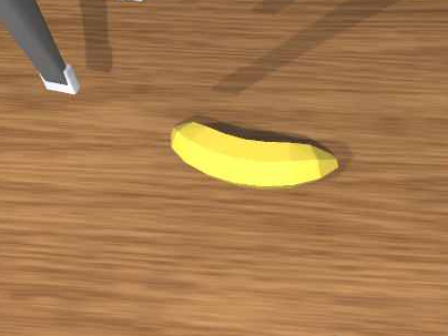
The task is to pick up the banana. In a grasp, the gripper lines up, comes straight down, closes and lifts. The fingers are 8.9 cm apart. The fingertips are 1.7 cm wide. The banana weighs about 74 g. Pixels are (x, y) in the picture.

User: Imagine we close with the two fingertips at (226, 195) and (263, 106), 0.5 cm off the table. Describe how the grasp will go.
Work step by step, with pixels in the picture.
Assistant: Way in: clear.
The fingers overlap it by 2.6 cm from their tips.
Width at the pads: 3.6 cm
Once gripped, the pads press on it head-on.
Weight: about 74 g
Center of mass: (245, 158), 0.6 cm horizontally from the middle of where it's gripped
The pads can hold that.
Answer: It's held firmly, and lifts cleanly.
